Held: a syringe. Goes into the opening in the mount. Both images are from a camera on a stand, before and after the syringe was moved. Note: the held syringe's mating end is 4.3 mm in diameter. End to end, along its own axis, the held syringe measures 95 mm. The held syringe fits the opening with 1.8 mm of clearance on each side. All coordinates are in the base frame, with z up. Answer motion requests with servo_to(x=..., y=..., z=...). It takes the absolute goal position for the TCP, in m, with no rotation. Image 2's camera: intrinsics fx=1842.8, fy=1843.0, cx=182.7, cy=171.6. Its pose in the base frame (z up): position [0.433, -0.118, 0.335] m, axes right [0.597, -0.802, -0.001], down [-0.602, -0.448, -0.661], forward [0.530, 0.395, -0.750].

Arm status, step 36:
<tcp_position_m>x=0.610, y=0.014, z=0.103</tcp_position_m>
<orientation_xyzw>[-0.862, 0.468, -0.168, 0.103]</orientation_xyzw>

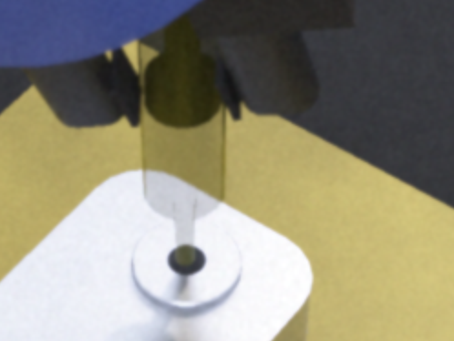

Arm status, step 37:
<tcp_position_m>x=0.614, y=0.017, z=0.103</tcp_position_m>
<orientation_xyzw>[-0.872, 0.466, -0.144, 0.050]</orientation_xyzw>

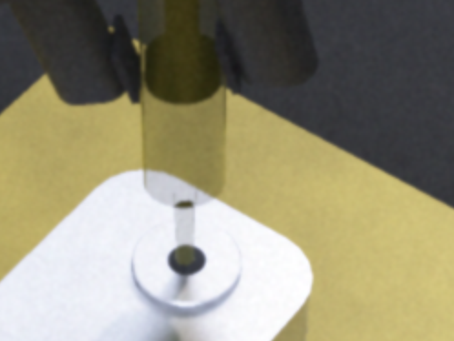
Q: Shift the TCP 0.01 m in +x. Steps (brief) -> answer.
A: Now at x=0.614, y=0.017, z=0.103
Move by x=0.010, y=0.000, z=0.000
x: 0.614 + 0.010 = 0.624
y: 0.017 + 0.000 = 0.017
z: 0.103 + 0.000 = 0.103
So: servo_to(x=0.624, y=0.017, z=0.103)

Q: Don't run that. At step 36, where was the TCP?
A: x=0.610, y=0.014, z=0.103

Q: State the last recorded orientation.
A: [-0.872, 0.466, -0.144, 0.050]

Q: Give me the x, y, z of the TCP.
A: x=0.614, y=0.017, z=0.103
